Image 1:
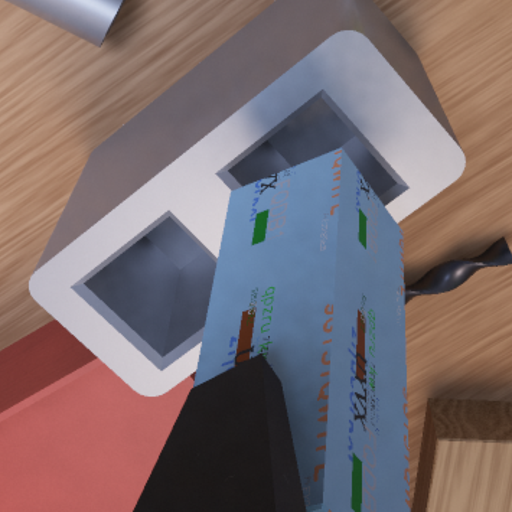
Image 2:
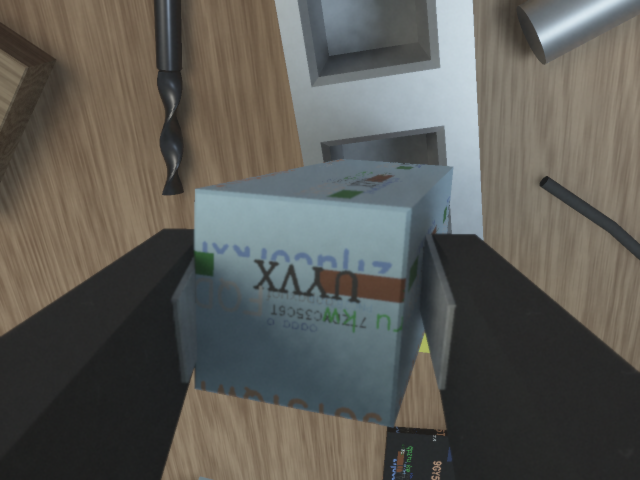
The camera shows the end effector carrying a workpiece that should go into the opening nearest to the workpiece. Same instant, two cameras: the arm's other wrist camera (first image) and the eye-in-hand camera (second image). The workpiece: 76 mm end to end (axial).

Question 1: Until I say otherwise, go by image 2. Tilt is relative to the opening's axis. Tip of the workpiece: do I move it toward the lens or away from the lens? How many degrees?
Toward the lens, 15.1°

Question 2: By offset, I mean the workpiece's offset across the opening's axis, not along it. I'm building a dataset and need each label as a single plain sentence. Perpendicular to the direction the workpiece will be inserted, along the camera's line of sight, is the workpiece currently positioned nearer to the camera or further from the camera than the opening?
It is positioned further from the camera.

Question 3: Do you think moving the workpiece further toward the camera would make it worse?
No

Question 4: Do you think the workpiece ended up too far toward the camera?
No

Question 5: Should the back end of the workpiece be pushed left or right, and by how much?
Right, 10.2°

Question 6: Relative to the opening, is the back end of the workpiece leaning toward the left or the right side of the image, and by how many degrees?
Toward the left side, 10.2 degrees

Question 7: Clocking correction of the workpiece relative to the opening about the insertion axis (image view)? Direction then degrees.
CCW 9.4 deg
